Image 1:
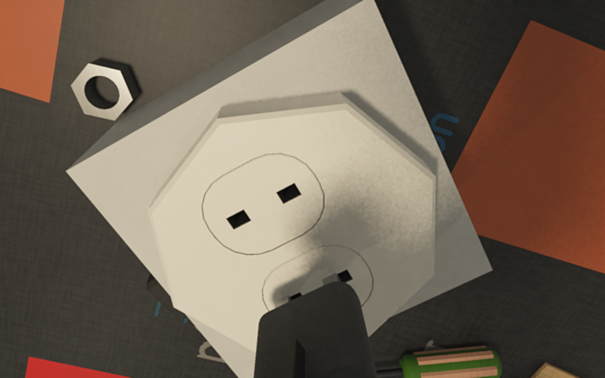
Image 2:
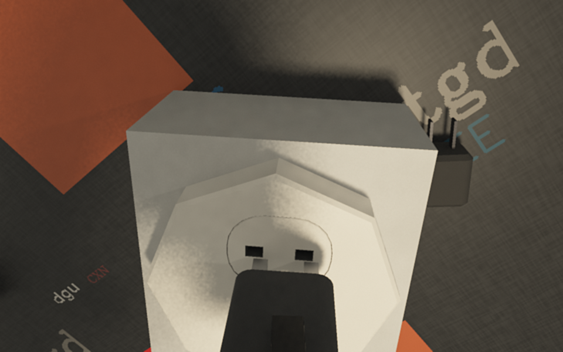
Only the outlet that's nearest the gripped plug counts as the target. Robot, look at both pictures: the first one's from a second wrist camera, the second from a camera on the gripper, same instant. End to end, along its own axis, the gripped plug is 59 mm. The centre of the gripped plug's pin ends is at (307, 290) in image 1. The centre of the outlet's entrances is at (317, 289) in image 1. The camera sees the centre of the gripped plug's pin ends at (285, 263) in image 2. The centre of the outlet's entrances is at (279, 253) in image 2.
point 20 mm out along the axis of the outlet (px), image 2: (275, 282)
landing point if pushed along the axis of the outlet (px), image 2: (286, 260)
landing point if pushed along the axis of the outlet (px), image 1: (307, 287)
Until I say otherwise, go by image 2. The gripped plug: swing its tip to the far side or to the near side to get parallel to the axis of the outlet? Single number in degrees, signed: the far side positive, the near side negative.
3
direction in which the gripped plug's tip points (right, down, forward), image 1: [-0.03, -0.38, 0.92]
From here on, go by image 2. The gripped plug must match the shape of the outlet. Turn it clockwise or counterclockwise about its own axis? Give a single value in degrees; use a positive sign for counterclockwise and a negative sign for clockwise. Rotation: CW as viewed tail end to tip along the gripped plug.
0
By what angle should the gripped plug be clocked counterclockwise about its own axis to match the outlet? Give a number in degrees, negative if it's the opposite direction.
0
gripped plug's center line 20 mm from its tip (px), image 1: (309, 321)
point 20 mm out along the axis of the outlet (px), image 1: (322, 321)
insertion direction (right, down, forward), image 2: [0.07, -0.42, 0.90]
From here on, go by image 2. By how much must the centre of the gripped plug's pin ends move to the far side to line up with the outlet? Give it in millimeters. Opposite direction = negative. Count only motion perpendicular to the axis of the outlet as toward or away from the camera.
-3.3
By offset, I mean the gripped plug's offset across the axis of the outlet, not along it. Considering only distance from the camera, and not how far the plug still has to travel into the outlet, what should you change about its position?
Move it closer to the camera
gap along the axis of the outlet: 2.1 mm
